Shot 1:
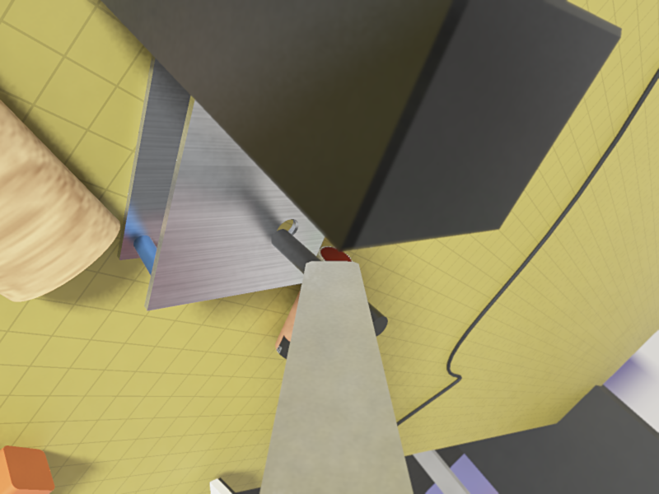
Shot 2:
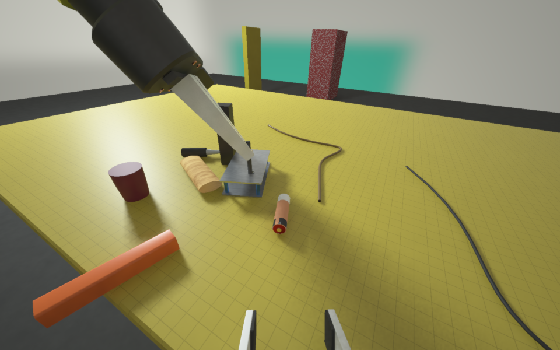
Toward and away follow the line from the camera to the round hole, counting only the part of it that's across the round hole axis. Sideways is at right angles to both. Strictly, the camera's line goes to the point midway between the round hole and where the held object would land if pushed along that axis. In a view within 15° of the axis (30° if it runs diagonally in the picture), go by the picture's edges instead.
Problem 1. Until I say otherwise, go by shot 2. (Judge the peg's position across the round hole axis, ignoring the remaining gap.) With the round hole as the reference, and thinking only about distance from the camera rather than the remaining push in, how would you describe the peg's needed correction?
Further from the camera
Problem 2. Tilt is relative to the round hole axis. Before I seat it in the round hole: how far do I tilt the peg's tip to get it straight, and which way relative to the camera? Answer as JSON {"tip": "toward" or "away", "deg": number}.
{"tip": "away", "deg": 9.2}
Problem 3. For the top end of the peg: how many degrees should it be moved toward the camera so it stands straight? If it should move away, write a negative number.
+9.2°
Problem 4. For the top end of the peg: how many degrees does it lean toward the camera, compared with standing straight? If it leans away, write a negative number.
-9.2°
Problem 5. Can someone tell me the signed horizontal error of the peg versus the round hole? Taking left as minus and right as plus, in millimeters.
-2.5 mm
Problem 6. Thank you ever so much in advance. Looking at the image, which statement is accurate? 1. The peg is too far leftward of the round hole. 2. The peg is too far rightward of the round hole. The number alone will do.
1
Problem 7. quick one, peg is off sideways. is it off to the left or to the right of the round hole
to the left
